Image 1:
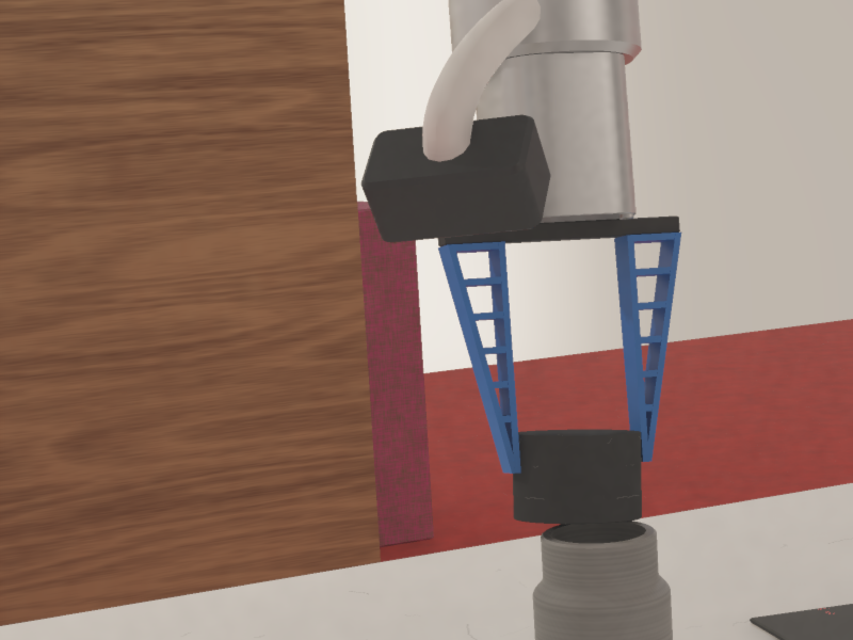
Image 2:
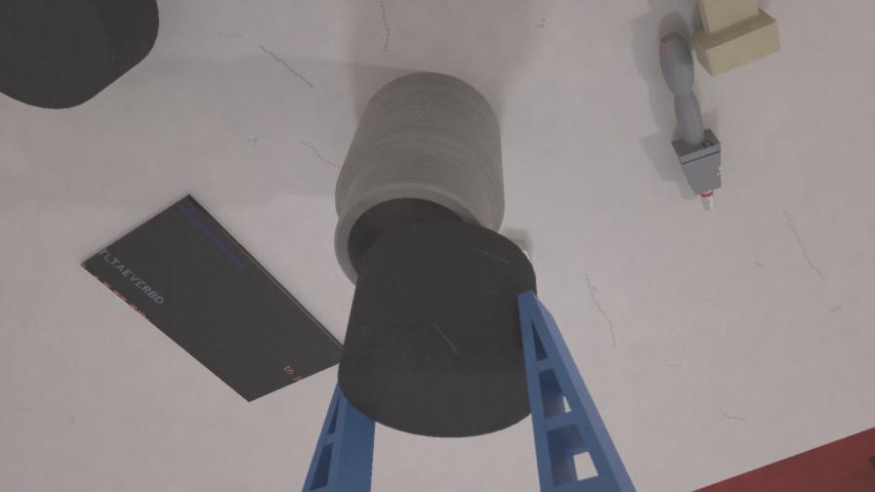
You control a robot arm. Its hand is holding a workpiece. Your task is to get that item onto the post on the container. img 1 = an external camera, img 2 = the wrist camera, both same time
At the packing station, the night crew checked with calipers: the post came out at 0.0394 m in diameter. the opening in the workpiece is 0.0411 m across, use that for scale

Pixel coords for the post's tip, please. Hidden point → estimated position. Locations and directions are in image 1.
[598, 532]
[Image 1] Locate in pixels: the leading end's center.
[577, 518]
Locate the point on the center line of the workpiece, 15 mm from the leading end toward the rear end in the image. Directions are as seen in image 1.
[576, 474]
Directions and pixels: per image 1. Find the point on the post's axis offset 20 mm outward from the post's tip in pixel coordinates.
[595, 474]
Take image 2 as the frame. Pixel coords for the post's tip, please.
[412, 253]
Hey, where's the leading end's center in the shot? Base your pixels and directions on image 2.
[446, 285]
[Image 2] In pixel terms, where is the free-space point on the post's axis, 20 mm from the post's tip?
[403, 308]
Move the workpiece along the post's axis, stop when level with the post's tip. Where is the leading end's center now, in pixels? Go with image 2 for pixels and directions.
[447, 277]
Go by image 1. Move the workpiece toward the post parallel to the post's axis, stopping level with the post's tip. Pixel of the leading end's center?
[578, 526]
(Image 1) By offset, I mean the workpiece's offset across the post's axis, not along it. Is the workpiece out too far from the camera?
Yes
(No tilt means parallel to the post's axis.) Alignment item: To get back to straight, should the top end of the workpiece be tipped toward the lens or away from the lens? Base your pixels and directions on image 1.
The top end should be tipped 8° toward the lens.
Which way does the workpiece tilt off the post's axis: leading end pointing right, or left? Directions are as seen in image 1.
left
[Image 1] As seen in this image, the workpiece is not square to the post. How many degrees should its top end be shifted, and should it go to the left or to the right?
2 degrees, to the left
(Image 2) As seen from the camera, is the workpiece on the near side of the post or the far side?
far
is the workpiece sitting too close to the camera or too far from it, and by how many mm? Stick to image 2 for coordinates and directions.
too far from the camera, 6.5 mm
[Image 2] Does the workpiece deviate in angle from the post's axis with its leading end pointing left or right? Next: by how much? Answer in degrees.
1° left
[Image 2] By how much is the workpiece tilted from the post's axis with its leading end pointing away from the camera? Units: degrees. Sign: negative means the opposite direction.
-8
